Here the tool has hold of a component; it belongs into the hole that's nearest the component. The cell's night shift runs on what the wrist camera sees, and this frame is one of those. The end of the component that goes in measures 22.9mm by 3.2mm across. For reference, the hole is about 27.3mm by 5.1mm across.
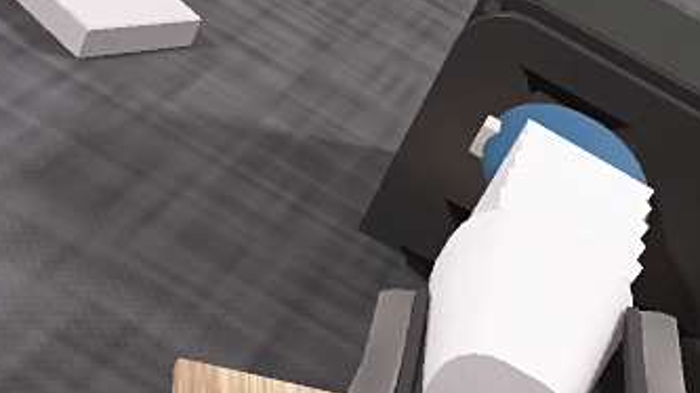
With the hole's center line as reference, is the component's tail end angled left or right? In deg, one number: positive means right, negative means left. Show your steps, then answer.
Tip at (583, 124)
50 mm back along its center line: (547, 239)
If it were straight, that would be at (547, 239)
The difference has a component of 0.0 px left
At about 6.15 px/mm, that's 0.0 / 6.15 = 0.0 mm
Its tail end leans asin(0.0 / 50) = 0° that way
Answer: 0
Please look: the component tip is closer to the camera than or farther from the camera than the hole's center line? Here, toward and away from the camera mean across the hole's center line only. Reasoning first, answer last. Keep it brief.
Tip at (583, 124), hole at (571, 106)
Gap along the axis ≈ 10.9 mm
Pushed straight in, it lands at (589, 104)
Its miss has a component of 7.0 px closer to the camera
Scale that way ≈ 4.5 px/mm
Offset = 7.0 / 4.5 = 1.6 mm
Answer: closer
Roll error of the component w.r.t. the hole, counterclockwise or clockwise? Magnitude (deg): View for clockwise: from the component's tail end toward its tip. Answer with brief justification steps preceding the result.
Across its tip, its midline runs from (537, 98) to (628, 150)
Matched to the hole, that would run from (537, 98) to (628, 149)
So it's rolled about 1° clockwise
Answer: clockwise, 1 degree
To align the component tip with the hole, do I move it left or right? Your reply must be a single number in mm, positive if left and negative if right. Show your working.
Tip at (583, 124), hole at (571, 106)
Gap along the axis ≈ 10.9 mm
Pushed straight in, it lands at (589, 104)
Its miss has a component of 16.6 px right
Scale that way ≈ 4.84 px/mm
Offset = 16.6 / 4.84 = 3.4 mm
Answer: 3.4
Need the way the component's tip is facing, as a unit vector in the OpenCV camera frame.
[0.18, -0.43, 0.89]
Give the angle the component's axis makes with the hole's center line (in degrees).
0 degrees
